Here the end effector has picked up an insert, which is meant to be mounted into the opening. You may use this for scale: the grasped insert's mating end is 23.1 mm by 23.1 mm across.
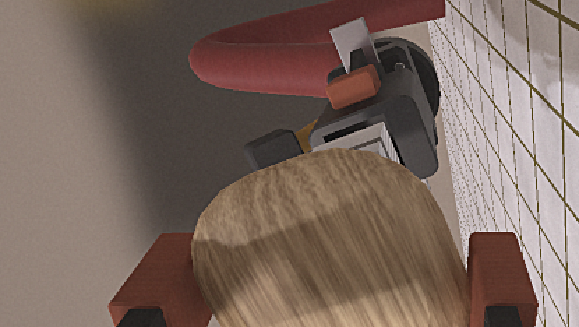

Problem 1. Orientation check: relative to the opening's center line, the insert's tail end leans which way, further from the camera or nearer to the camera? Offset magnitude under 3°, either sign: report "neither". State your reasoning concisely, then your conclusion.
If it were straight, the insert would be seen about 21° from end-on
It's seen about 21° from end-on
Its tail end leans 21 - 21 = 0°
So: neither
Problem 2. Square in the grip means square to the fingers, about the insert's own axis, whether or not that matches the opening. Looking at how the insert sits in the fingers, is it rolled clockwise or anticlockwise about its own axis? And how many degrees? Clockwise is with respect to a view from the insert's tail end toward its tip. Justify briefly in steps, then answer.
Across its tip, its midline runs from (331, 178) to (395, 154)
Square in the fingers, that would run from (328, 166) to (398, 166)
So it's rolled about 21° anticlockwise
So: 21° anticlockwise
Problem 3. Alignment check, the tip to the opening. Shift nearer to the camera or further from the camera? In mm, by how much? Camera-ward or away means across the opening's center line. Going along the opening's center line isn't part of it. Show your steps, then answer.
Tip at (363, 166), opening at (365, 154)
Gap along the axis ≈ 25.3 mm
Pushed straight in, it lands at (368, 142)
Its miss has a component of 12.3 px nearer to the camera
Scale that way ≈ 2.63 px/mm
Offset = 12.3 / 2.63 = 4.7 mm
So: 4.7 mm further
